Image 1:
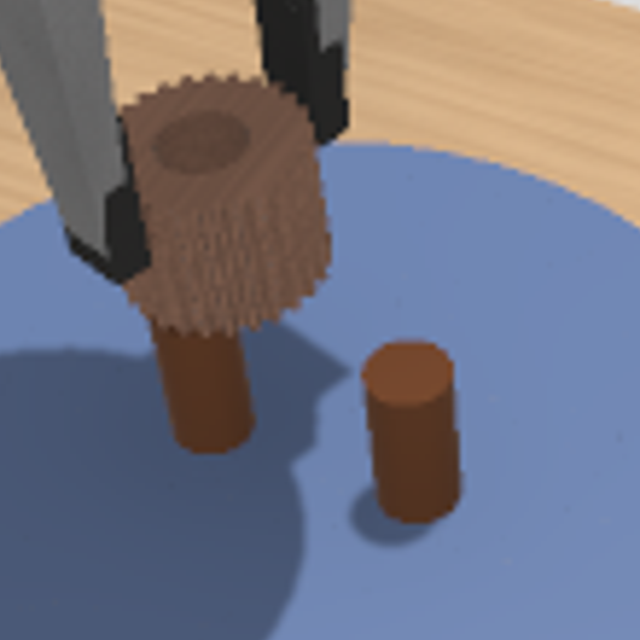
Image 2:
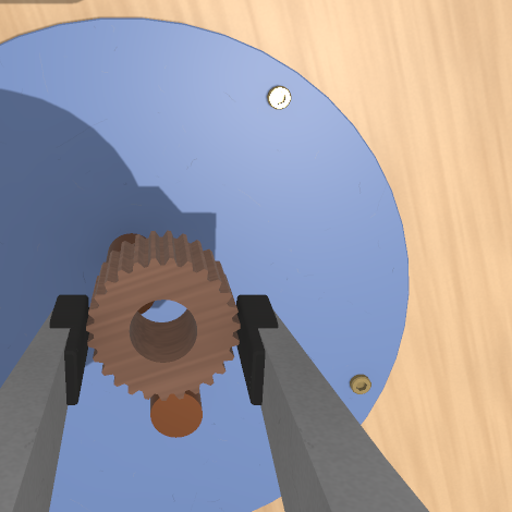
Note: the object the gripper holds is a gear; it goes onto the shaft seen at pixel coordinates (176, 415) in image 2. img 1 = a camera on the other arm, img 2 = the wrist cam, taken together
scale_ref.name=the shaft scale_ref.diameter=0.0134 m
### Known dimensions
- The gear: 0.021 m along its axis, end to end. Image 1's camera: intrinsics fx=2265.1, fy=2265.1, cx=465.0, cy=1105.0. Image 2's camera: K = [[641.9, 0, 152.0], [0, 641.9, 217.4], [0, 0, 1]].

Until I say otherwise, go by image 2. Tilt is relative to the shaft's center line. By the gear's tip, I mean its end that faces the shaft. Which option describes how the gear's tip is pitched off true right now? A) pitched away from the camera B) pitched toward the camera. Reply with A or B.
A

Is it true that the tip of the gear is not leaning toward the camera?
Yes

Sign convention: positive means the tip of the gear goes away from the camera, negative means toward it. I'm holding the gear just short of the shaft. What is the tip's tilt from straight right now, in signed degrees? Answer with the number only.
3

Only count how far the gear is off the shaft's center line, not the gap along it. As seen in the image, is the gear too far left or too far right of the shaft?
Too far left

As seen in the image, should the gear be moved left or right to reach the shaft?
Right

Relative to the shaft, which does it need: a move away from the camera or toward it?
away
